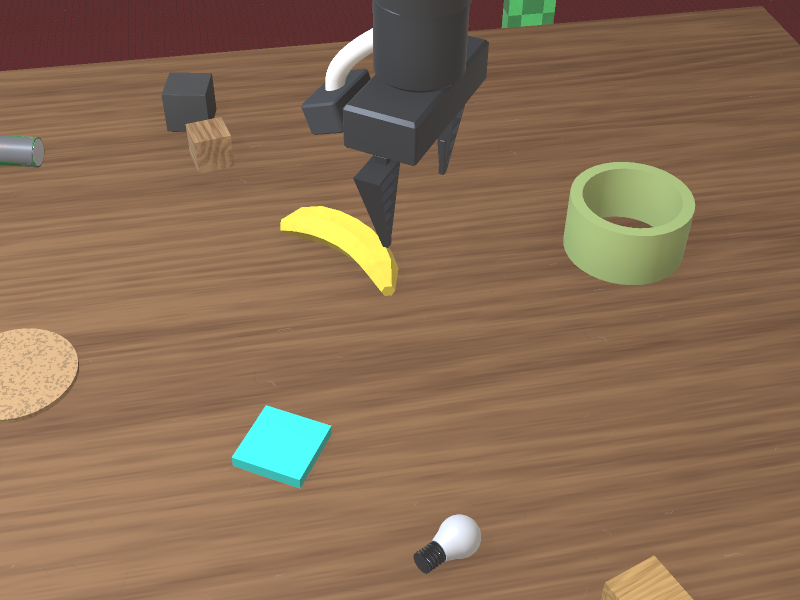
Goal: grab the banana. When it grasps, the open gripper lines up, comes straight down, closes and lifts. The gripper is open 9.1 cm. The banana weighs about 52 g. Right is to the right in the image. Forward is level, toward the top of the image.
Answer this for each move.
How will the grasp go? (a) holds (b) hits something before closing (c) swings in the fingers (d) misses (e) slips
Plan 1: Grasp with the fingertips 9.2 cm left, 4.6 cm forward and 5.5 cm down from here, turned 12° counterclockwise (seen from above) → a
